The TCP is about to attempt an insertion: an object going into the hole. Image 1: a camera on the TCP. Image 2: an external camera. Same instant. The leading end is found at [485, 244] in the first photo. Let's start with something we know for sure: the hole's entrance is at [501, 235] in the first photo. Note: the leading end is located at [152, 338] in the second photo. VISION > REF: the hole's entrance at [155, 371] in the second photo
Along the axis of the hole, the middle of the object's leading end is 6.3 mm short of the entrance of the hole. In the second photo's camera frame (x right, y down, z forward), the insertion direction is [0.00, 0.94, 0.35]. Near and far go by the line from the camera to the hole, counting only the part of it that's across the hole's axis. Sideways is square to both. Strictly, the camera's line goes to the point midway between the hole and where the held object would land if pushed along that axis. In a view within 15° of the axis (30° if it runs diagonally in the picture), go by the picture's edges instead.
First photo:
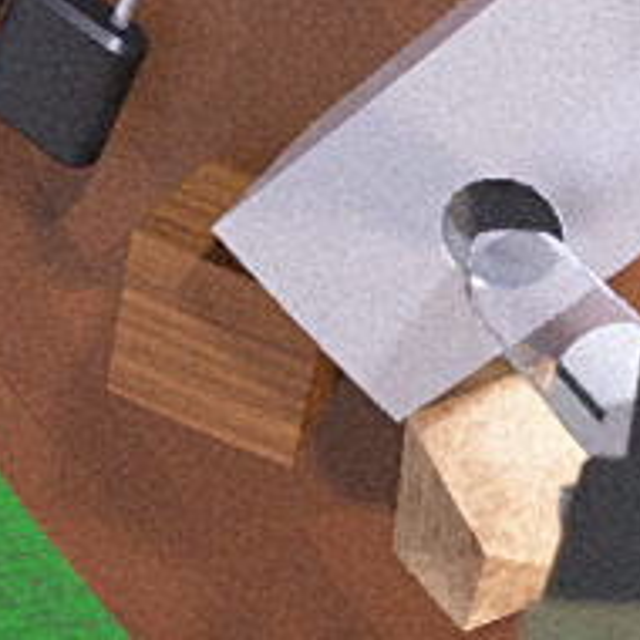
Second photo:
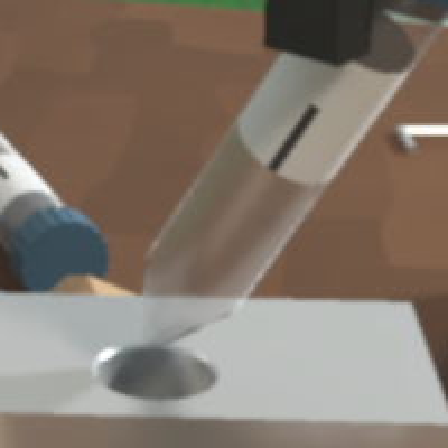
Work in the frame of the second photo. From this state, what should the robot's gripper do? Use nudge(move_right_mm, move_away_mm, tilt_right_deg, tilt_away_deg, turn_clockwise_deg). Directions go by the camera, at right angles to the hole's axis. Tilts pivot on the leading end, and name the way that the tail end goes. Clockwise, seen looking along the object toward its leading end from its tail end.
nudge(0.8, -1.8, -24, 18, 0)
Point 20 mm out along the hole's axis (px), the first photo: [481, 281]
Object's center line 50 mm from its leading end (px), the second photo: [270, 169]
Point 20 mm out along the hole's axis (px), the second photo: [158, 280]
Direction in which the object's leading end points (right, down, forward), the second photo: [-0.37, 0.70, 0.62]
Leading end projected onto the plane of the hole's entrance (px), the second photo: [151, 366]
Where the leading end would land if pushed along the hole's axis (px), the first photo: [492, 230]
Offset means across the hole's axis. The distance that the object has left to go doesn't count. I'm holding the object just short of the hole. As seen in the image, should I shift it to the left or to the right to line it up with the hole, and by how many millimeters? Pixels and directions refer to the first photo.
To the right, 2.0 mm
